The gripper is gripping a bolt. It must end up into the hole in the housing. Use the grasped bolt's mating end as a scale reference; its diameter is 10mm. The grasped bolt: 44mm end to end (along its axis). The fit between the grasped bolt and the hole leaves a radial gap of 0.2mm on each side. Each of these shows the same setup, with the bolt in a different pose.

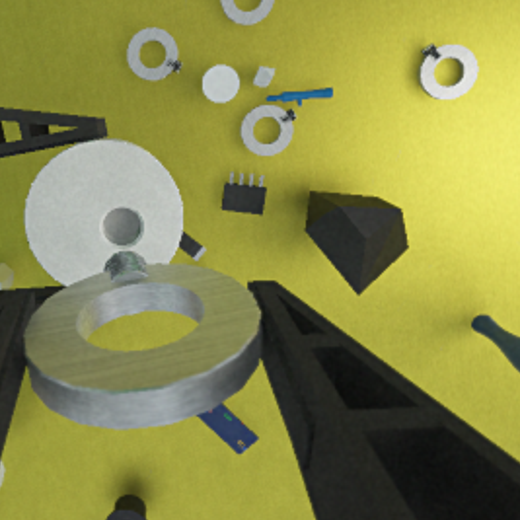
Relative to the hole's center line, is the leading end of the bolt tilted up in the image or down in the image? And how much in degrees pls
up, 6°
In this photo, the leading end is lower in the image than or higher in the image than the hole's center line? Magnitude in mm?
lower, 4 mm
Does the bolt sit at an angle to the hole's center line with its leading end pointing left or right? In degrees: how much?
left, 6°
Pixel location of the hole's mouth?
(121, 227)

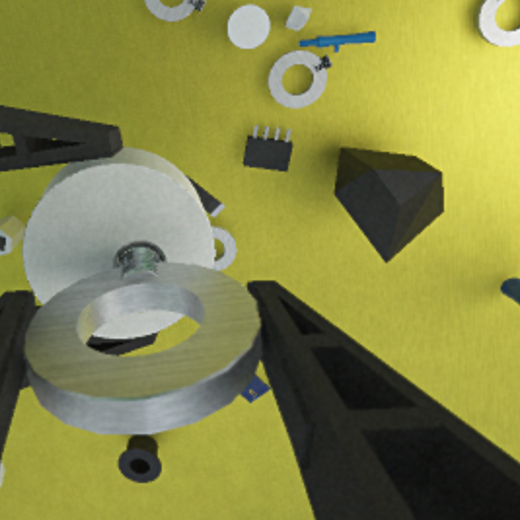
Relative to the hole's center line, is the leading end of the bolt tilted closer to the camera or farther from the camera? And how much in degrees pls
0°
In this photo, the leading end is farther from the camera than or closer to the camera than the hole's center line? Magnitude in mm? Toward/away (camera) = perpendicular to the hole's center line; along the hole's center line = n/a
0 mm
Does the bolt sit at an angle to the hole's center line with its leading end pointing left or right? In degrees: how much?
0°
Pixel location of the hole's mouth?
(140, 265)

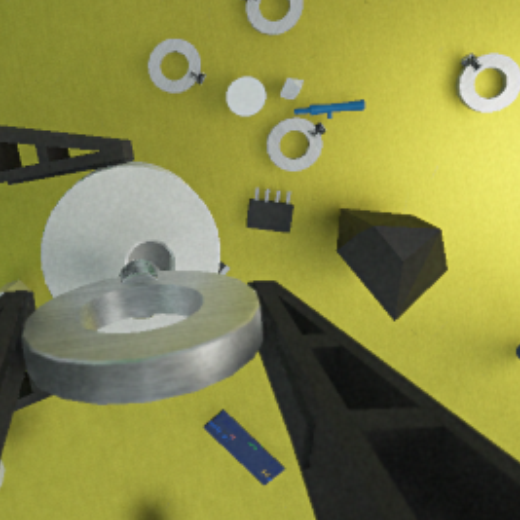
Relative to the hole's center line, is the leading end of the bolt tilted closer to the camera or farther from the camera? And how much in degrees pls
farther, 1°
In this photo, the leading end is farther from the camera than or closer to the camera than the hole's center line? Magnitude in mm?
farther, 1 mm
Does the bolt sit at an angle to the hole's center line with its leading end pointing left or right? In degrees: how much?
0°
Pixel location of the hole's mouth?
(150, 264)

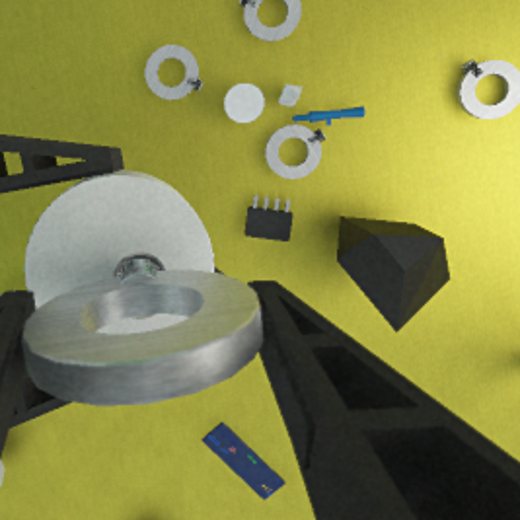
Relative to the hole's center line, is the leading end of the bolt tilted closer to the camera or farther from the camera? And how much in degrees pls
0°
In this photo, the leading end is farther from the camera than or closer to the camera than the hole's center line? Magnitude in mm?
0 mm
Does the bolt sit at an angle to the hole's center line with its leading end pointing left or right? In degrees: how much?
0°
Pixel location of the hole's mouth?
(140, 278)

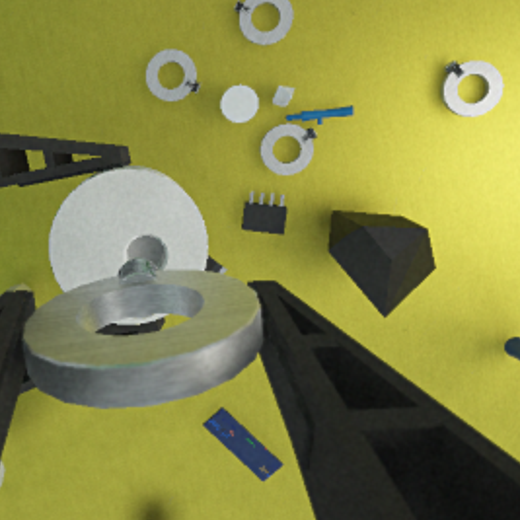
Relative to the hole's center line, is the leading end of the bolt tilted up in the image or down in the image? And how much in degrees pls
up, 1°
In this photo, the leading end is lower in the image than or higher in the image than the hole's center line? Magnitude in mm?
0 mm
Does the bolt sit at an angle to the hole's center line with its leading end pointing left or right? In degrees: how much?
left, 1°
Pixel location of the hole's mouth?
(145, 255)

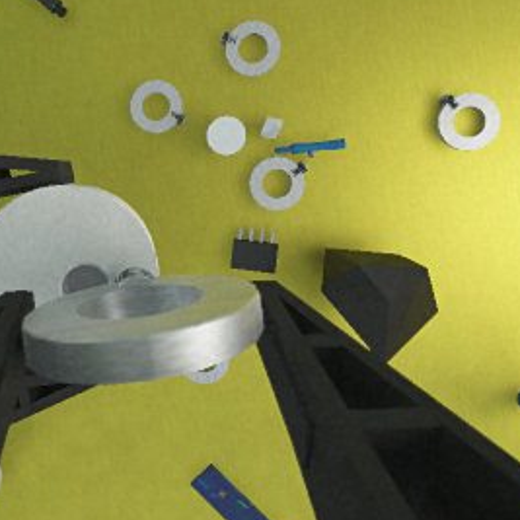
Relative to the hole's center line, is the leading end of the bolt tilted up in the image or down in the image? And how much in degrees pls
down, 2°
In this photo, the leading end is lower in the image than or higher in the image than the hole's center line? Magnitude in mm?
0 mm
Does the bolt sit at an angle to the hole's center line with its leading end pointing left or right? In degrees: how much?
left, 3°
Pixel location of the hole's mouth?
(85, 288)

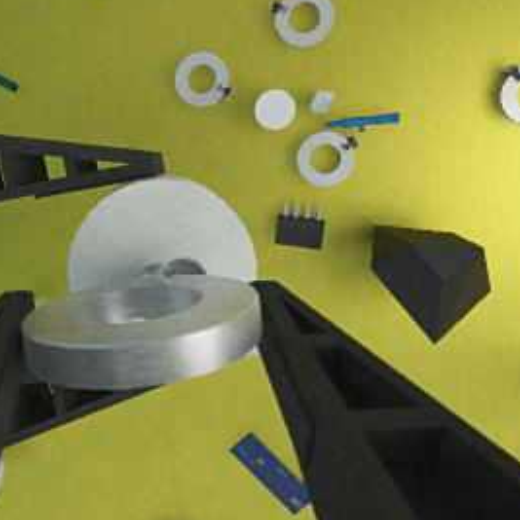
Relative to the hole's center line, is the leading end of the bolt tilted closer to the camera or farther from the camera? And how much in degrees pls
farther, 3°
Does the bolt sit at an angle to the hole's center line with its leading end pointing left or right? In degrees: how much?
right, 8°
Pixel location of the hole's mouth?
(181, 282)

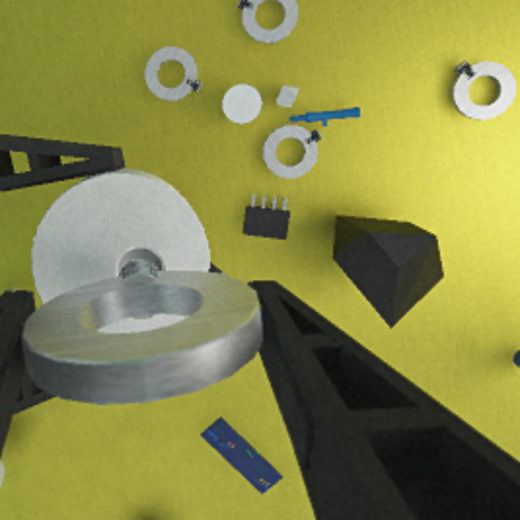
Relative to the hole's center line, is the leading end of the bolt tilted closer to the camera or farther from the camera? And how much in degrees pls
0°
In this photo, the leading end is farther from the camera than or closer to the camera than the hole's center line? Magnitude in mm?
0 mm
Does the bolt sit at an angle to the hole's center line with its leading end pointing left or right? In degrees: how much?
0°
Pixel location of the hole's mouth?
(140, 270)
